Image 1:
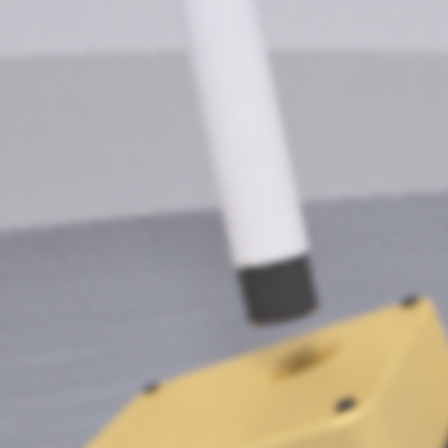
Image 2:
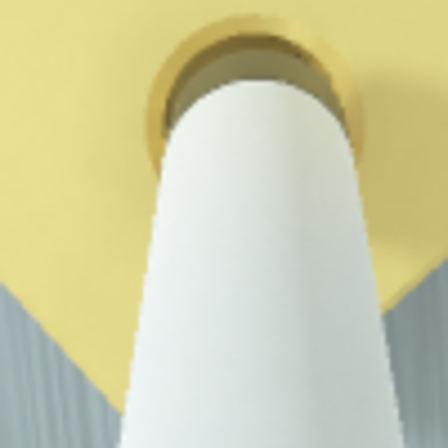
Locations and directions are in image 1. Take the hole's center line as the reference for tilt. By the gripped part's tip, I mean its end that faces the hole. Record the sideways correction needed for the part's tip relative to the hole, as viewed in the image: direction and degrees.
Right, 12°
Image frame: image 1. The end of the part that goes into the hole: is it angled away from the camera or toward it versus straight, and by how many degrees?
Toward the camera, 2°
